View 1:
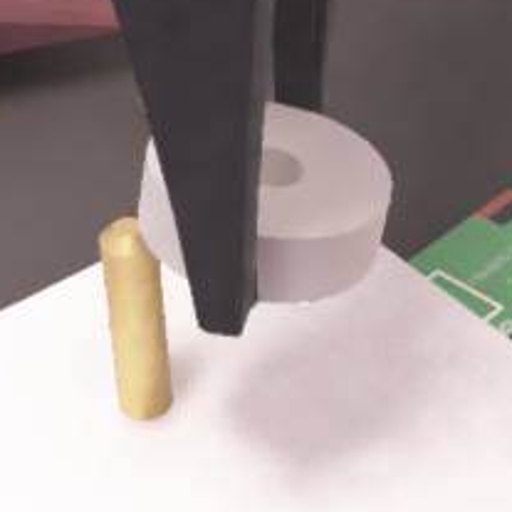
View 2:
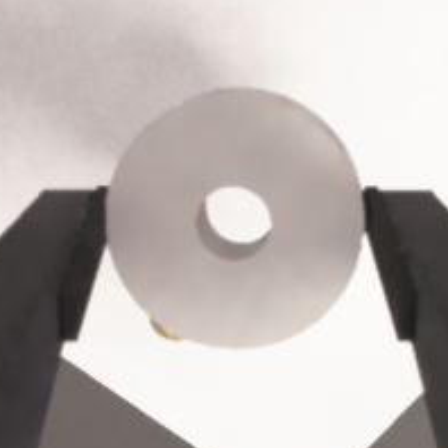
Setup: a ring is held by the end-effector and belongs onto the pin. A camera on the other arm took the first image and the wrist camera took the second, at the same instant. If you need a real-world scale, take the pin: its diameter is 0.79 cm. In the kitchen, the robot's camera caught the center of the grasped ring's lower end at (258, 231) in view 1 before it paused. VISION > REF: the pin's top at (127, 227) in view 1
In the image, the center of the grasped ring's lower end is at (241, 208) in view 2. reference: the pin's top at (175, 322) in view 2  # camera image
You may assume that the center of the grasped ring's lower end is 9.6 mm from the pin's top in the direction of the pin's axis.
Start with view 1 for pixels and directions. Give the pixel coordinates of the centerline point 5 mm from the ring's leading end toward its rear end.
(264, 198)
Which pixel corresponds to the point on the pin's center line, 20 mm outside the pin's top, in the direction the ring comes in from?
(114, 104)
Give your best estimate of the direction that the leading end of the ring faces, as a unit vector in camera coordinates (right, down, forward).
[-0.18, 0.81, 0.56]
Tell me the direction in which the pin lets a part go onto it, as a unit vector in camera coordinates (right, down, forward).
[0.01, 0.78, 0.62]
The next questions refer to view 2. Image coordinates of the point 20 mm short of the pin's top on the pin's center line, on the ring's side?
(166, 397)
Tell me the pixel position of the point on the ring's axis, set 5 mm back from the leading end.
(237, 216)
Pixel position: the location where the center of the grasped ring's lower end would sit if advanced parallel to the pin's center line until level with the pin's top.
(241, 182)
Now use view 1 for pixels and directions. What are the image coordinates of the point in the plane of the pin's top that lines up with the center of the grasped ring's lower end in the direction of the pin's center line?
(261, 289)
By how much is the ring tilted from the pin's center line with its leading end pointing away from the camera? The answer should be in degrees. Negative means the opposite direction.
-3
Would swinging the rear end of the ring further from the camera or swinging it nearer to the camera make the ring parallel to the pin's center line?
Nearer
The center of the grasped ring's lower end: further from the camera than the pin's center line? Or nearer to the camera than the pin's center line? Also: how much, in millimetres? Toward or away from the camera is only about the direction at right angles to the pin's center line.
Nearer, 15 mm
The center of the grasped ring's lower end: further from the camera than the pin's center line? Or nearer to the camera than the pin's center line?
Nearer
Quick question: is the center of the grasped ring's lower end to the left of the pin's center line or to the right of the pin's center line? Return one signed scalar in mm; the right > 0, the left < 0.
+17
